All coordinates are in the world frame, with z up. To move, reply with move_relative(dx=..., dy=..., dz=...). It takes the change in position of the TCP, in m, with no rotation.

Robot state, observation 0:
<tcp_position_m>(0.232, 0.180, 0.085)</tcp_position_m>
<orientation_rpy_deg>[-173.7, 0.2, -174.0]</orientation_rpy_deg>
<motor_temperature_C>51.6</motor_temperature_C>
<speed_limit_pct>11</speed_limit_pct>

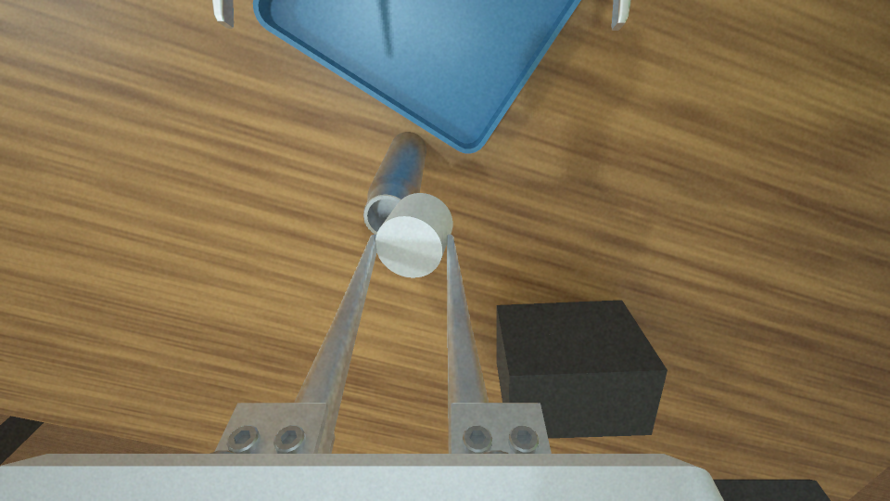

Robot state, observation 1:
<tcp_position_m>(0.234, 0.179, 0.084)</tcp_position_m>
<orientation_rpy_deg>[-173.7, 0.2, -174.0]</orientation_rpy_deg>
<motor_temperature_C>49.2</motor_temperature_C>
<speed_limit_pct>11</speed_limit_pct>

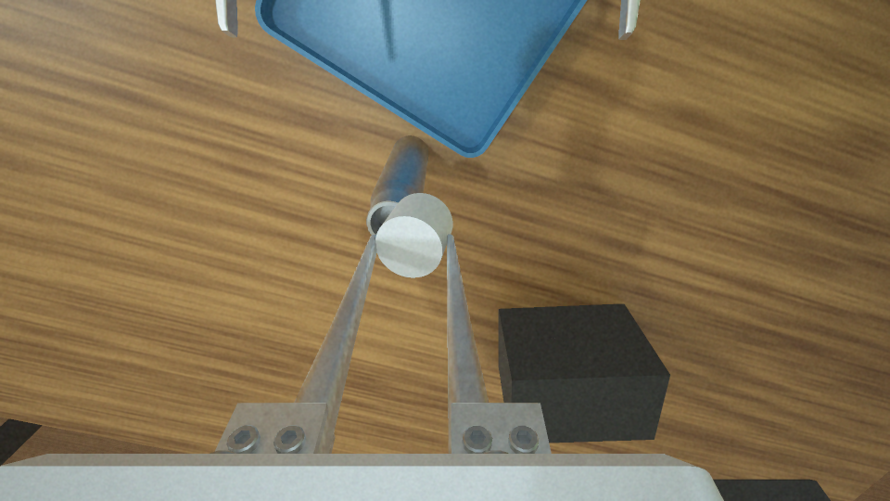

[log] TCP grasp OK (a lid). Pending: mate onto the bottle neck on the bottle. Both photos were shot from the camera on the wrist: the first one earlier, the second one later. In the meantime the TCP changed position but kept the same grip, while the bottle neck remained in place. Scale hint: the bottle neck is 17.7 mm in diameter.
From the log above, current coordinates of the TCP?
(0.234, 0.179, 0.084)

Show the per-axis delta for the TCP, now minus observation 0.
(0.002, -0.001, -0.001)
